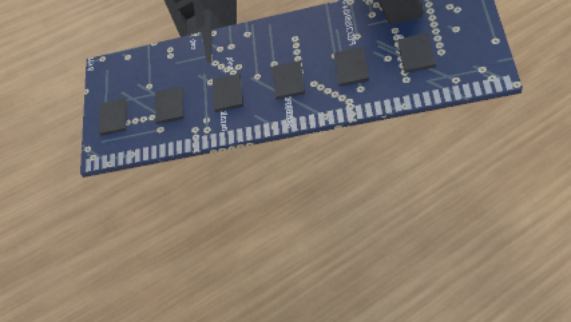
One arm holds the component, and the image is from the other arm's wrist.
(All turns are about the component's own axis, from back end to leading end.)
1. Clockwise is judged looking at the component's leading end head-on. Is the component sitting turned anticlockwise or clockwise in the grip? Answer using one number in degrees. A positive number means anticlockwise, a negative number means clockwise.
-18.0

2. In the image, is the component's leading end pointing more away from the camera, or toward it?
toward

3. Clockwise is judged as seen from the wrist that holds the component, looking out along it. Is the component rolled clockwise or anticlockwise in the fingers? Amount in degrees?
18.0 deg anticlockwise

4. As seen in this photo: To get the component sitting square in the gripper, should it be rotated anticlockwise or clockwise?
anticlockwise

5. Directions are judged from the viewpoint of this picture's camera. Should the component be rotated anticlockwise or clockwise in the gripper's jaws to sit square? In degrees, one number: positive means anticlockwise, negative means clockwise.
+18.0
